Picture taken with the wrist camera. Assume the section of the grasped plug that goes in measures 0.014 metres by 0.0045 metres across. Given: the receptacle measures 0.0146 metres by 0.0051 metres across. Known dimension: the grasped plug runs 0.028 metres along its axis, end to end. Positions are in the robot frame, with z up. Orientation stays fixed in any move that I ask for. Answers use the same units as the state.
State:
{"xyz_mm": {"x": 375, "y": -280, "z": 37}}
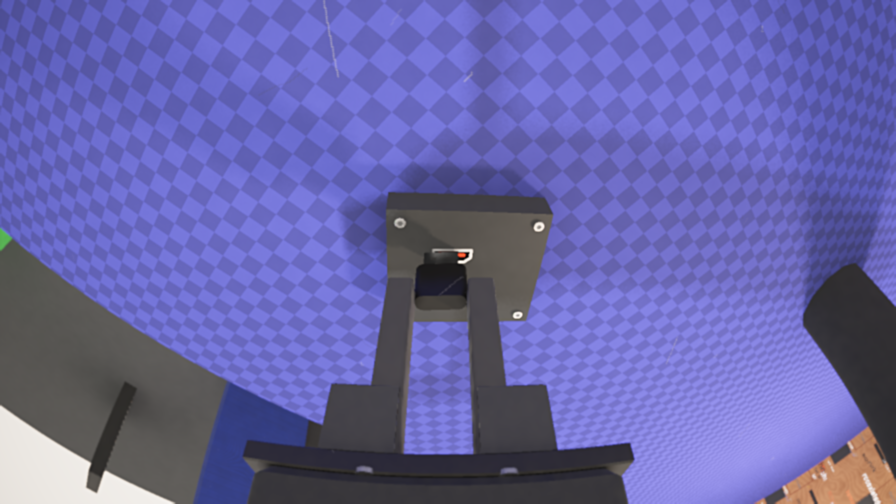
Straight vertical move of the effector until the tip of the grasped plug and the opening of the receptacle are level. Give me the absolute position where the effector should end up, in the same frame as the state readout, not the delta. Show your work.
Now at {"x": 375, "y": -280, "z": 37}
Move by {"x": 0, "y": 0, "z": -1}
x: 375 + 0 = 375
y: -280 + 0 = -280
z: 37 - 1 = 36
So: {"x": 375, "y": -280, "z": 36}

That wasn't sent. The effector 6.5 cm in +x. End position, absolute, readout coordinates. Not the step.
{"x": 440, "y": -280, "z": 37}
